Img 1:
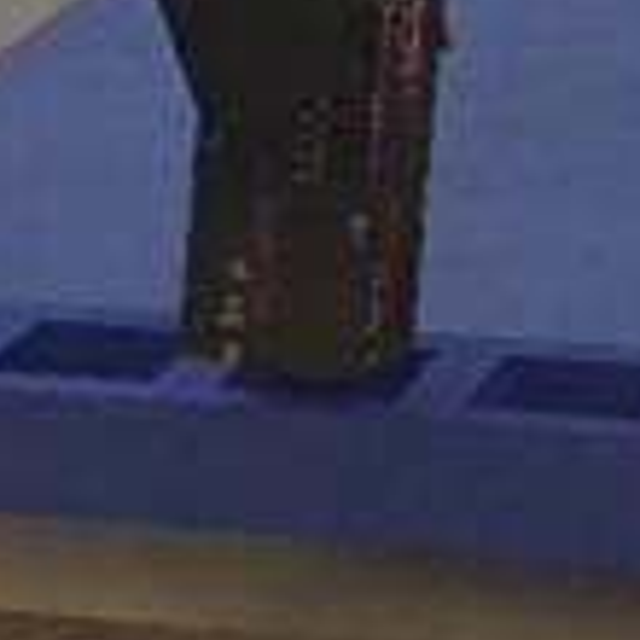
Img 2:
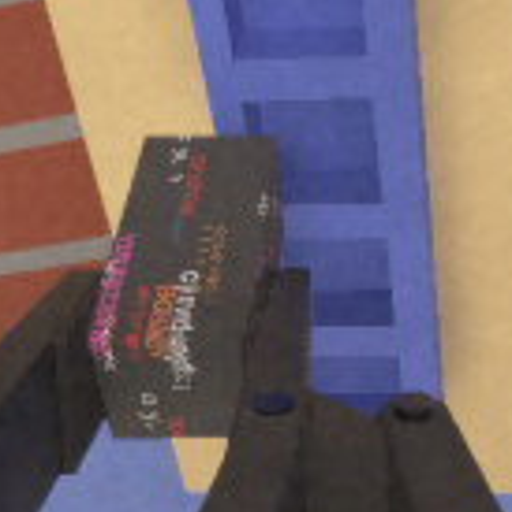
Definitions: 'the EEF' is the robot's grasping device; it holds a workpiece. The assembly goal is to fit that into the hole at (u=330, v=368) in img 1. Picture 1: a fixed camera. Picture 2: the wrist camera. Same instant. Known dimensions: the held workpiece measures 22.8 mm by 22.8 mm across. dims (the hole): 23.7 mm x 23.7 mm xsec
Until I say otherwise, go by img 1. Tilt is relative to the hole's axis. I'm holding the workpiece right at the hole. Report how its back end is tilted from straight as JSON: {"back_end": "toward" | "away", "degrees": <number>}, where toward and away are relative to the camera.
{"back_end": "away", "degrees": 2.7}

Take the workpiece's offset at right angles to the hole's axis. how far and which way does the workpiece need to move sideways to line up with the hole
4.2 mm right

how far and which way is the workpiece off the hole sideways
4.2 mm left

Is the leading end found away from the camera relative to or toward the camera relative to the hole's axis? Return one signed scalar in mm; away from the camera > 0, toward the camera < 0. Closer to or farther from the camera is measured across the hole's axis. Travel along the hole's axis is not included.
-16.3
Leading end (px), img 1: (297, 350)
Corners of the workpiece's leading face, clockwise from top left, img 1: (182, 355), (250, 320), (408, 346), (347, 382)
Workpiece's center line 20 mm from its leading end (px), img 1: (310, 194)
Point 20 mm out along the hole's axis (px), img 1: (330, 219)
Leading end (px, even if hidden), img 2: (217, 182)
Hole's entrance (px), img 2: (313, 153)
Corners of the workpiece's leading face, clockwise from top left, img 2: (148, 135), (273, 135), (281, 226), (165, 227)
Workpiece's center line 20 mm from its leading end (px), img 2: (202, 260)
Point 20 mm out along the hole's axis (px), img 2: (298, 221)
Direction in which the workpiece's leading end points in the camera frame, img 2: [-0.01, -0.60, 0.80]
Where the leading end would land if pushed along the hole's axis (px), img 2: (225, 159)
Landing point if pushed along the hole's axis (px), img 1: (297, 407)
